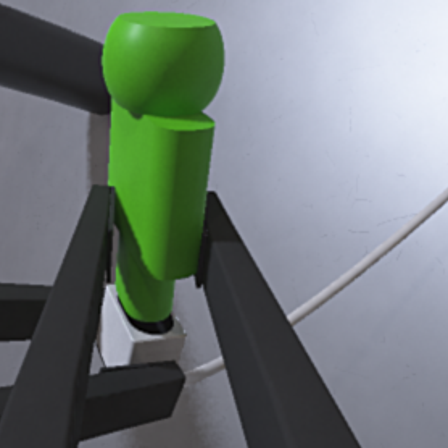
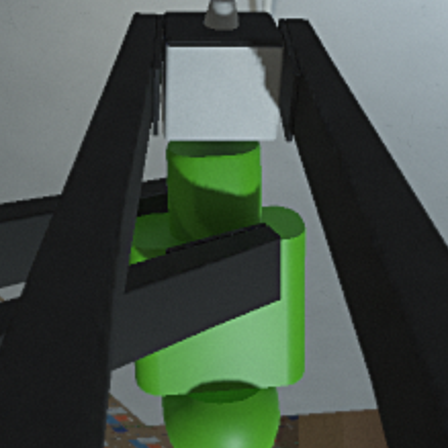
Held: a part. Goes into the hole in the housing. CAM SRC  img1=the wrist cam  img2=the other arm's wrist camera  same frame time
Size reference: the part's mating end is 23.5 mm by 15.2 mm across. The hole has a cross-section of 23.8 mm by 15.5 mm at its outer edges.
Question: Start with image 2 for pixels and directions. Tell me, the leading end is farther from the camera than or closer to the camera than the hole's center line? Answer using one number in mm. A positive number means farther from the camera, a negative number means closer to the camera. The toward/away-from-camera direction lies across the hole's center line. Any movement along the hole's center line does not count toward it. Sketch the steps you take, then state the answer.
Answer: Image 2: leading end at (213, 143), hole at (216, 121)
Image 1: leading end at (143, 298), hole at (144, 308)
Let g be the gap along the axis, d the offset away from image 2's camera, and s the offset to the right in image 2
s ≈ -0.5 mm
In image 2 it looks 5.2 mm out along the axis: 0.88 g - 0.48 d = 5.2
In image 1 it looks 2.8 mm out along the axis: 0.79 g + 0.38 d + 0.49 s = 2.8
Solving: g = 4.8 mm, d = -2.0 mm
So: -2.0
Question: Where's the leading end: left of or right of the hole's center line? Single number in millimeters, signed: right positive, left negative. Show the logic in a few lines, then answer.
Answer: Leading end at (213, 143), hole at (216, 121)
Gap along the axis ≈ 4.8 mm
Pushed straight in, it lands at (214, 125)
Its miss has a component of 1.9 px left
Scale that way ≈ 4.1 px/mm
Offset = 1.9 / 4.1 = 0.5 mm
So: -0.5
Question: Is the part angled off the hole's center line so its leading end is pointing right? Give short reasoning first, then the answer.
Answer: Leading end at (213, 143)
50 mm back along its center line: (217, 320)
If it were straight, that would be at (204, 306)
The difference has a component of 13.9 px right
At about 3.79 px/mm, that's 13.9 / 3.79 = 3.7 mm
Its back end leans asin(3.7 / 50) = 4° that way, so its leading end points left
So: No
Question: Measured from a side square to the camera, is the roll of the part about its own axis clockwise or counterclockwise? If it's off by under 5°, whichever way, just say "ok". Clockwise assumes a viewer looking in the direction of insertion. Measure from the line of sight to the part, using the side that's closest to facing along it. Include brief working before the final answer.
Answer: Across its leading end, its midline runs from (168, 146) to (257, 140)
Square to the camera, that would run from (168, 143) to (258, 142)
So it's rolled about 8° clockwise
So: Clockwise
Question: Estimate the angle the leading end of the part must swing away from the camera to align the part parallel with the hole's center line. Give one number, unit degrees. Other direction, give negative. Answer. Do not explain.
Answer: -5
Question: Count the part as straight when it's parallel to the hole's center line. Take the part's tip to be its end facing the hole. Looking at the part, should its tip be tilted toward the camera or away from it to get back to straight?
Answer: toward
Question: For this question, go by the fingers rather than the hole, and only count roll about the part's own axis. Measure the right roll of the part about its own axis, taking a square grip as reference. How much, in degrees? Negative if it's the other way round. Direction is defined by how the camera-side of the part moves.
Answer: -18
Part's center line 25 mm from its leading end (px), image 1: (148, 229)
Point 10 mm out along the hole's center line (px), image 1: (150, 283)
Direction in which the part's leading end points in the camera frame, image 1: [-0.03, 0.92, 0.39]
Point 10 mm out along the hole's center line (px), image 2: (214, 157)
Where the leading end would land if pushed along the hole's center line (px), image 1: (140, 310)
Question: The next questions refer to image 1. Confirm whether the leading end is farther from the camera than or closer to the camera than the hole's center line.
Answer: Closer
